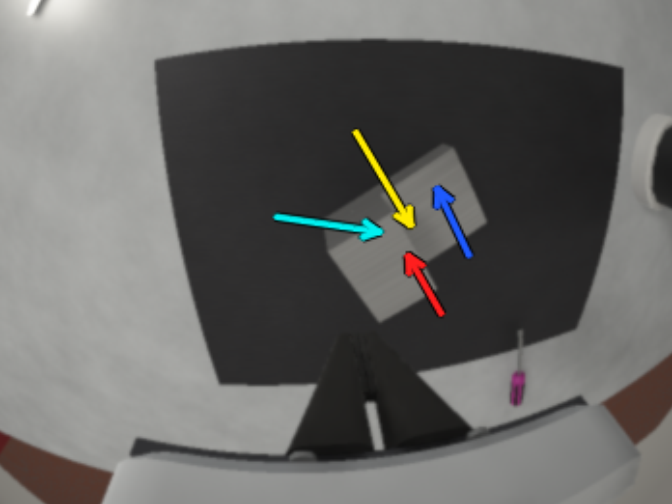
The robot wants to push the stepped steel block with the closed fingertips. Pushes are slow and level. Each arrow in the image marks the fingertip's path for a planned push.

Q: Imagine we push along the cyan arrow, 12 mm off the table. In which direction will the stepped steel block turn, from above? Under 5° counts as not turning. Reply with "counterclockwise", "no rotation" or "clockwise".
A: no rotation
